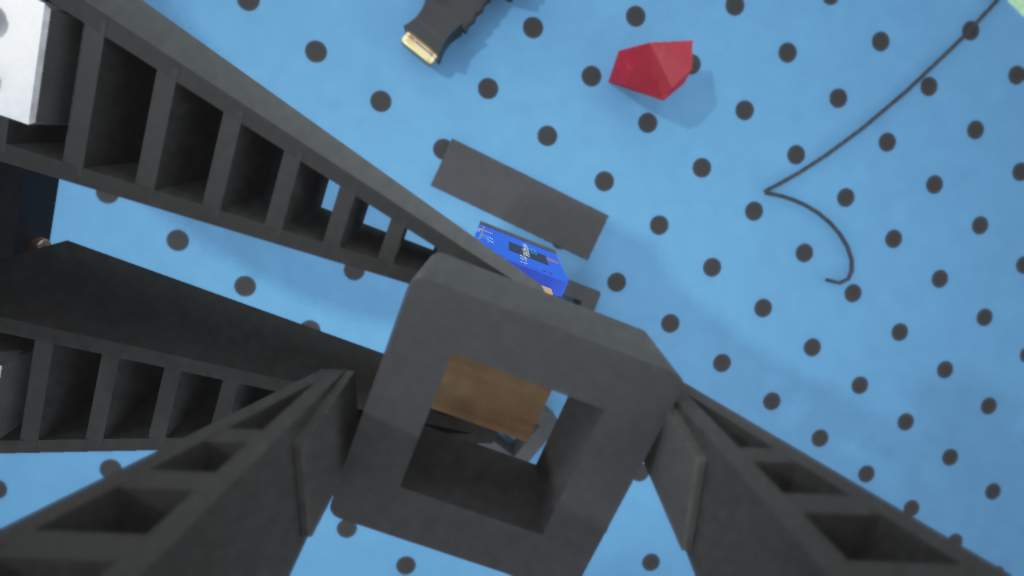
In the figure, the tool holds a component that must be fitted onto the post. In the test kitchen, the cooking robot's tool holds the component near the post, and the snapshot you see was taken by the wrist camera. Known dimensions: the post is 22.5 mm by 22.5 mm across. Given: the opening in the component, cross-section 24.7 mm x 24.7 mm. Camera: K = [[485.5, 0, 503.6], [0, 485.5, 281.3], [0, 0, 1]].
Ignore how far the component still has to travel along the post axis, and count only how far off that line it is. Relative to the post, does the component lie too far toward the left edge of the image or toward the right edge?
It lies too far toward the right edge.
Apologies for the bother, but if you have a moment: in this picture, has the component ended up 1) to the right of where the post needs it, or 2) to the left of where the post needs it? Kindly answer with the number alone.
1
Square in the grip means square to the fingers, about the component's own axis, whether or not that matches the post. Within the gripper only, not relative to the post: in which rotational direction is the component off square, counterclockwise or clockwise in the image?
Clockwise
